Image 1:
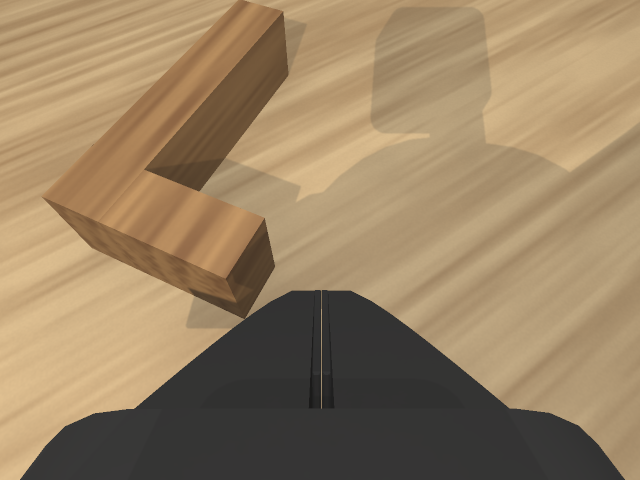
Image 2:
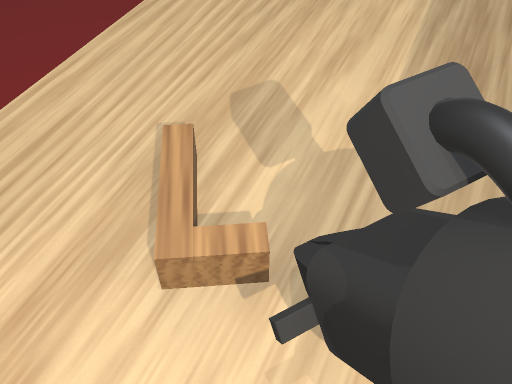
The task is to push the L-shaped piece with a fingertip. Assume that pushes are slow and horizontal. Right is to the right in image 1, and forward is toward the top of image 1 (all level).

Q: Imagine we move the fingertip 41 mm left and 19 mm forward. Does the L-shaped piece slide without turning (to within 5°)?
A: No
